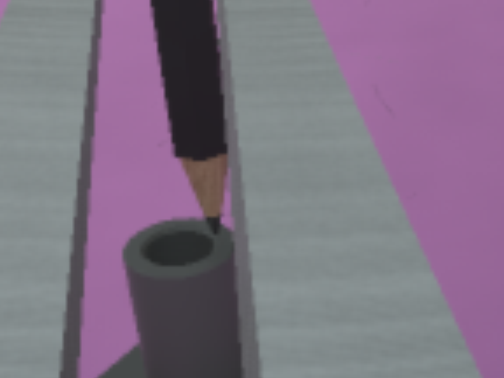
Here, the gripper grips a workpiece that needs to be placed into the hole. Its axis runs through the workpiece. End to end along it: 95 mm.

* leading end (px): (215, 233)
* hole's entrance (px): (179, 245)
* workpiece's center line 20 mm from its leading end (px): (201, 133)
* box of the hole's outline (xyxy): [144, 227, 213, 263]
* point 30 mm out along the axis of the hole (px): (154, 91)
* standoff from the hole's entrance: 0.8 mm
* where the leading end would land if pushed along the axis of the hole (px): (216, 236)
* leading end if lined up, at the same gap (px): (178, 241)
